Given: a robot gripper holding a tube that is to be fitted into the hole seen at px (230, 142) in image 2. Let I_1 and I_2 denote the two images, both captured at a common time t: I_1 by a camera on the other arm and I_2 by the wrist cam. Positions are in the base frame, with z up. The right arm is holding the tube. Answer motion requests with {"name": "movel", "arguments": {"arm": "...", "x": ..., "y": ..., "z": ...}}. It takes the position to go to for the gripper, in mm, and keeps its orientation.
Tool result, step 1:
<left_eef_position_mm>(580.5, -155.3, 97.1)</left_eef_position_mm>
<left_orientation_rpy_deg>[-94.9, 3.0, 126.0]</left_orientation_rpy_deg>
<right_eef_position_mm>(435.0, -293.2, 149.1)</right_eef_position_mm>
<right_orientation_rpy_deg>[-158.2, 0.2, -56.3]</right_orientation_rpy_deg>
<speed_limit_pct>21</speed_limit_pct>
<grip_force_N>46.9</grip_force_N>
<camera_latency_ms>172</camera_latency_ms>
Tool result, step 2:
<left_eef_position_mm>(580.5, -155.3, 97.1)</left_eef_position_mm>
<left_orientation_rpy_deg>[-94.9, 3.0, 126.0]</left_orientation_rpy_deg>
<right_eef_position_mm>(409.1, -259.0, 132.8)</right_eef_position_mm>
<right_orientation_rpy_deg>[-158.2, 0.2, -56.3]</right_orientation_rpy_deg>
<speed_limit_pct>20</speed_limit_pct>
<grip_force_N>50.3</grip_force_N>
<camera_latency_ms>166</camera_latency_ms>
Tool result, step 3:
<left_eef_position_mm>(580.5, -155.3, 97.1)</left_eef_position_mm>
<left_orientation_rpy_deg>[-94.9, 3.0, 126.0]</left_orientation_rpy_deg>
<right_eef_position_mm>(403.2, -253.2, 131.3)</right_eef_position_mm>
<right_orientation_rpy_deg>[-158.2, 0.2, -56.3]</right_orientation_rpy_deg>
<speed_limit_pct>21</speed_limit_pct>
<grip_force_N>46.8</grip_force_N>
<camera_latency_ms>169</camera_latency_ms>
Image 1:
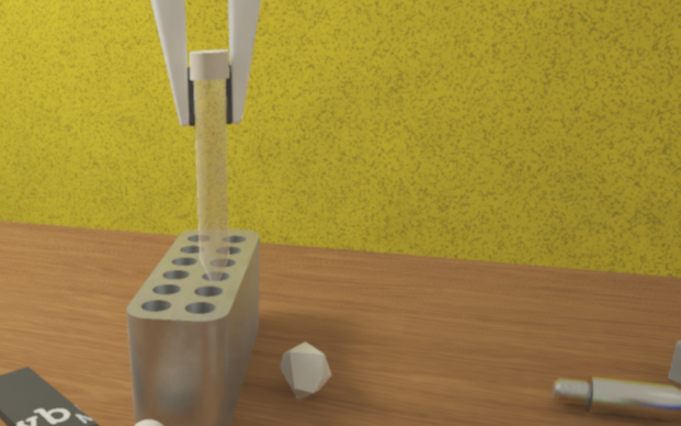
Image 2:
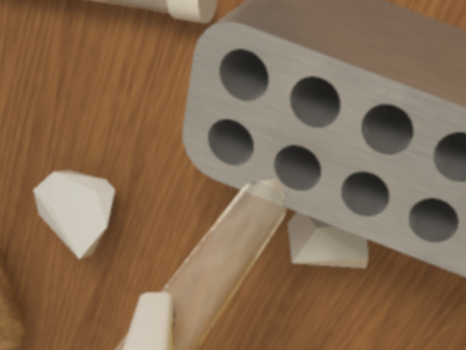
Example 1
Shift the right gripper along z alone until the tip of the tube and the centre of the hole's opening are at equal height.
{"name": "movel", "arguments": {"arm": "right", "x": 403.2, "y": -253.2, "z": 125.5}}
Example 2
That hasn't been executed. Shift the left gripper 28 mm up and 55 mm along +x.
{"name": "movel", "arguments": {"arm": "left", "x": 635.5, "y": -155.3, "z": 125.1}}
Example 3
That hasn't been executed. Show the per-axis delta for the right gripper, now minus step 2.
(-5.9, 5.8, -1.5)
